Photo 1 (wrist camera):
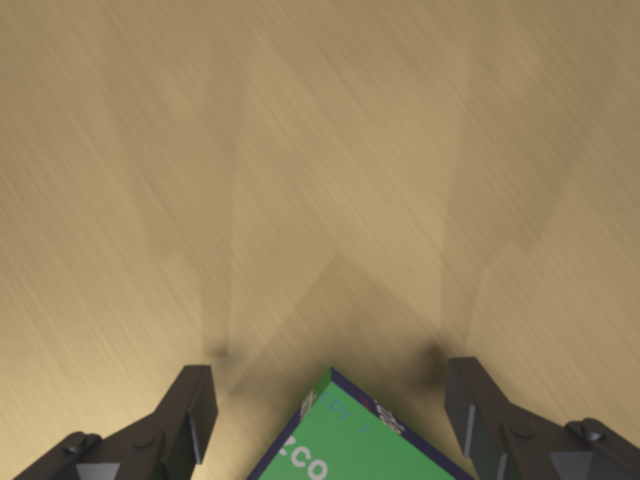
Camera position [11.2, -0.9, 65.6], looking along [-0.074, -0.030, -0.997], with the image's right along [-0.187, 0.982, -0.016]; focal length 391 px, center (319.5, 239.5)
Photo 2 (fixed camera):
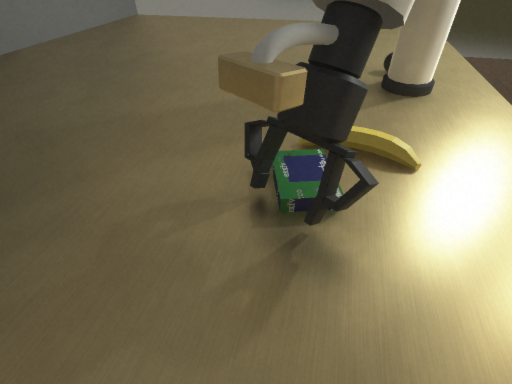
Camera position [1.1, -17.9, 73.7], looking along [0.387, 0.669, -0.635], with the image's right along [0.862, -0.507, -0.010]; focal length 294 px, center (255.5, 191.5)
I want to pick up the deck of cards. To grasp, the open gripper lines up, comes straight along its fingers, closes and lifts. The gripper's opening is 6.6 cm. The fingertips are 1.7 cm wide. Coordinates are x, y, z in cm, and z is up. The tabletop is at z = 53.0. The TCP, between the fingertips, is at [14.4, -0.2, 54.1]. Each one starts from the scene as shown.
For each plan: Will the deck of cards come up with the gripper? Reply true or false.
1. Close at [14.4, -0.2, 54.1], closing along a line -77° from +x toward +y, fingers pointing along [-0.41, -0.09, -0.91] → false
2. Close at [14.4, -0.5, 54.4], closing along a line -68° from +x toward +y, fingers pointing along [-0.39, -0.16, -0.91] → false
